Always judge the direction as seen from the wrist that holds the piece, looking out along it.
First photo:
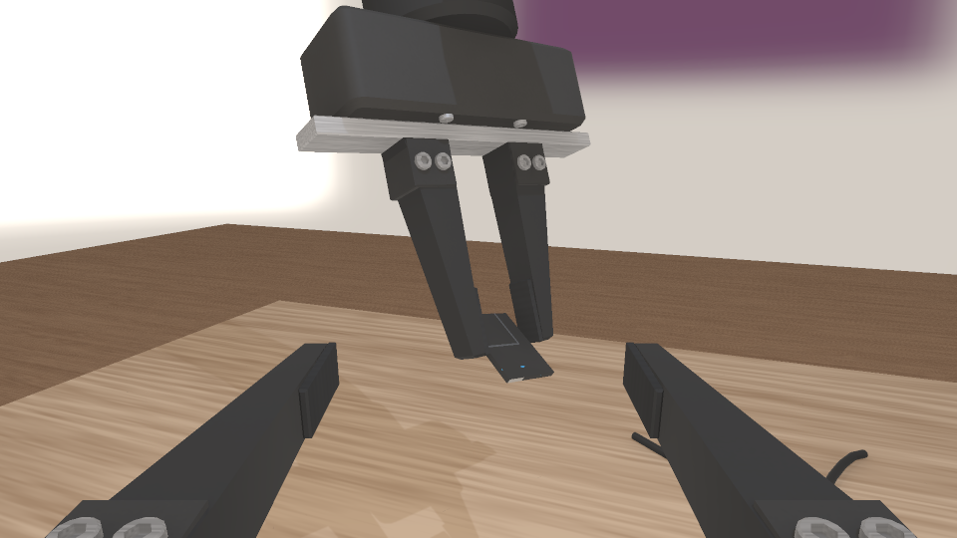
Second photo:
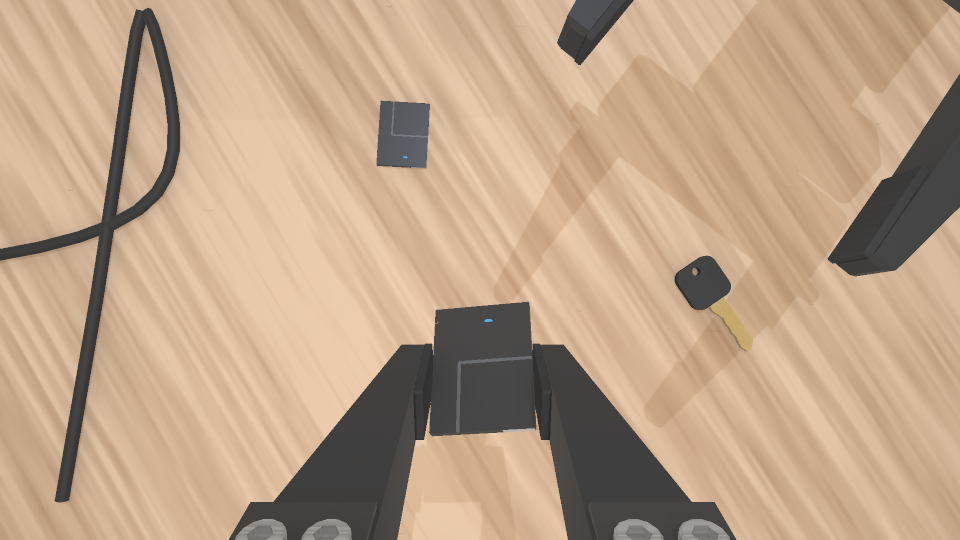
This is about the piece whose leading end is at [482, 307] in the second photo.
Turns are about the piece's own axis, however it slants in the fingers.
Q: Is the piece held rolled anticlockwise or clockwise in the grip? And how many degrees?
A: anticlockwise, 10°
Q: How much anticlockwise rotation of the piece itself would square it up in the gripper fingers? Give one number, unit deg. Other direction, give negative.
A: -10
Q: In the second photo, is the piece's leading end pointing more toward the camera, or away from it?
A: away
